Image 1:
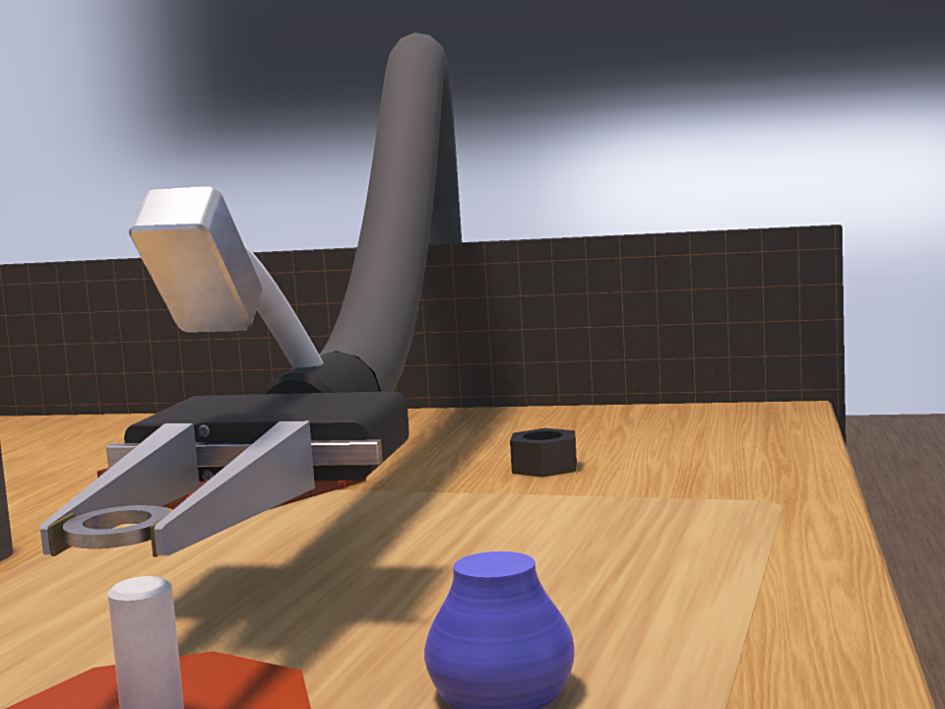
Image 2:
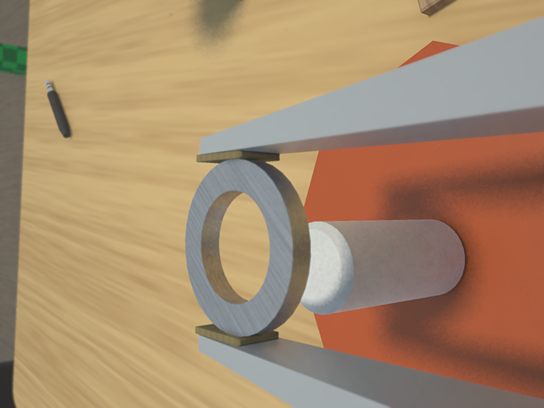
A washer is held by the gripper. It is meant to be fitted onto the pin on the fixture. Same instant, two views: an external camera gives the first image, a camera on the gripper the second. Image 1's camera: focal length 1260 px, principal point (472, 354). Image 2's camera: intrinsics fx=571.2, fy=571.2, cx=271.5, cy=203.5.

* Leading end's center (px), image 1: (118, 533)
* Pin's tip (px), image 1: (139, 584)
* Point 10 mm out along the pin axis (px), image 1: (136, 555)
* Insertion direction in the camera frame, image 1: [0.06, 0.99, 0.15]
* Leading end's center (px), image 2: (251, 246)
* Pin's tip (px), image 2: (312, 268)
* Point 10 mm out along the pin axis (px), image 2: (279, 271)
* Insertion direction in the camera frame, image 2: [0.76, 0.01, 0.66]
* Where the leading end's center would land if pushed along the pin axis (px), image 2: (313, 242)
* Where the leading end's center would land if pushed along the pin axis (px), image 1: (124, 584)
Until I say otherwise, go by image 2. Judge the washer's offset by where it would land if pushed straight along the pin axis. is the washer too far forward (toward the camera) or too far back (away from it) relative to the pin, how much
too far forward, 0.8 mm
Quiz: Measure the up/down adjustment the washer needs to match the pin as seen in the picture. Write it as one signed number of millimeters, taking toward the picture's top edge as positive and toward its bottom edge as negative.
-5.6 mm
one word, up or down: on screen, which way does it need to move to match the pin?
down
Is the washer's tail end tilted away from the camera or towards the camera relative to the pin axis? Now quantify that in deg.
0.0 degrees
